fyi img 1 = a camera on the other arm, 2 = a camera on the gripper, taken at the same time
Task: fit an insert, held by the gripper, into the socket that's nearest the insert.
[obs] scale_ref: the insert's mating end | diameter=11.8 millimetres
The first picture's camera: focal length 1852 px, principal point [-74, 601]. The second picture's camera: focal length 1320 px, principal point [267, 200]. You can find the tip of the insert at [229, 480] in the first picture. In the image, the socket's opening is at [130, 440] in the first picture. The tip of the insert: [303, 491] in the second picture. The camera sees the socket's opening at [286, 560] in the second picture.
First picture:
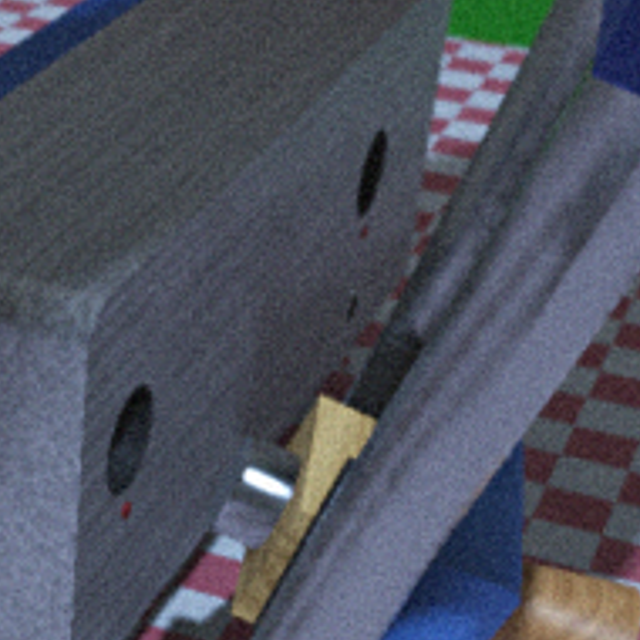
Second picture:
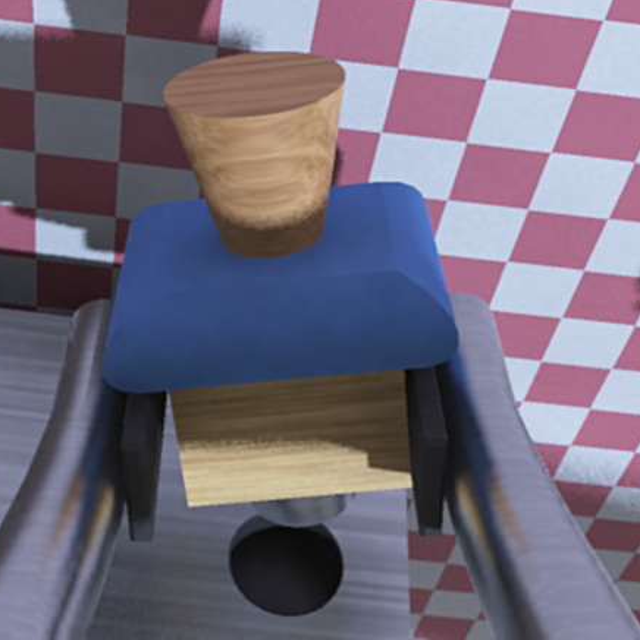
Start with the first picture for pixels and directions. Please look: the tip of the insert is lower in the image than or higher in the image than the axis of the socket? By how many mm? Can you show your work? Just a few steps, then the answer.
Tip at [229, 480], socket at [130, 440]
Gap along the axis ≈ 12.2 mm
Pushed straight in, it lands at [129, 453]
Its miss has a component of 12.6 px down in the image
Scale that way ≈ 8.73 px/mm
Offset = 12.6 / 8.73 = 1.4 mm
Answer: Lower, 1.4 mm
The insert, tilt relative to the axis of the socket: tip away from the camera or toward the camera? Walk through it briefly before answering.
If it were straight, the insert would be seen about 75° from end-on
It's seen about 99° from end-on
Its back end leans 99 - 75 = 24° away from the camera, so its tip points toward the camera
Answer: Toward
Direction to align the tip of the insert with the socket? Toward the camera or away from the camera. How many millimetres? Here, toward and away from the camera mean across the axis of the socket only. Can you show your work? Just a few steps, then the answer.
The first picture: tip at [229, 480], socket at [130, 440]
The second picture: tip at [303, 491], socket at [286, 560]
Let g be the gap along the axis, d the offset away from the first picture's camera, and s the offset downward in the first picture
s ≈ 1.4 mm
In the first picture it looks 11.9 mm out along the axis: 0.95 g + 0.32 d = 11.9
In the second picture it looks -0.6 mm across the axis (right is positive): -0.95 d + 0.3 s = -0.6
Solving: g = 12.2 mm, d = 1.1 mm
Answer: Toward, 1.1 mm
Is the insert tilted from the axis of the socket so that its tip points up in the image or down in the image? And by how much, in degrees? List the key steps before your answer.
Tip at [229, 480]
30 mm back along its center line: [467, 591]
If it were straight, that would be at [493, 552]
The difference has a component of 45.6 px down in the image
At about 9.12 px/mm, that's 45.6 / 9.12 = 5.0 mm
Its back end leans asin(5.0 / 30) = 10° that way, so its tip points up in the image
Answer: Up, 10°
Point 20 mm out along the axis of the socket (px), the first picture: [296, 485]
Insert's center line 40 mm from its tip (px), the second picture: [262, 150]
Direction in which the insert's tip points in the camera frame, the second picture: [0.11, 0.90, 0.43]
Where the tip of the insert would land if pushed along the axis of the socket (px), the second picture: [285, 546]
